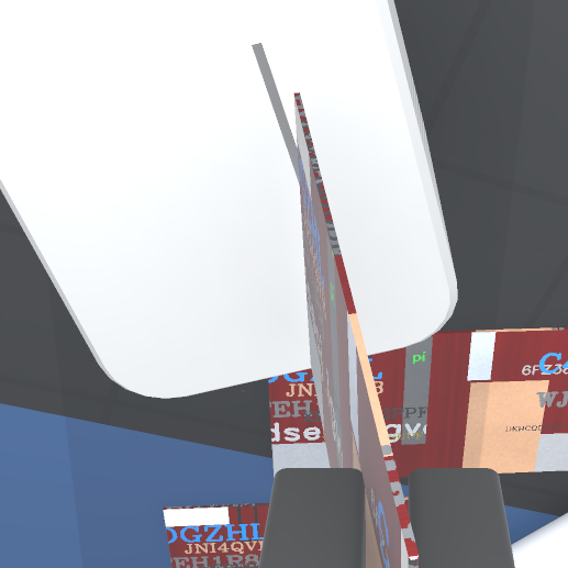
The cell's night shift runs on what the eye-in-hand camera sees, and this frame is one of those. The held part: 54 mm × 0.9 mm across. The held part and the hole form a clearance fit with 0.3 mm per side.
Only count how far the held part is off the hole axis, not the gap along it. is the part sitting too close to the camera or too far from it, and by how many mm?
too far from the camera, 7.4 mm
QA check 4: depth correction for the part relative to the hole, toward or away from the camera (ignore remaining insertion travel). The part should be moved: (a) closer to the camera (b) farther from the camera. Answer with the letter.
a
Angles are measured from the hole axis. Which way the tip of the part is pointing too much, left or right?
It points too much to the left.
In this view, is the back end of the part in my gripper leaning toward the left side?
No
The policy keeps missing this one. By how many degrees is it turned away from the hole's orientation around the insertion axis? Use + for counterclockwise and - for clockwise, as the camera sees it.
-13°
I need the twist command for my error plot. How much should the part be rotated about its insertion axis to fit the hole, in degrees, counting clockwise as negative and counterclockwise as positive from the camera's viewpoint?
13°
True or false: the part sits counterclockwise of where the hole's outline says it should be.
False.
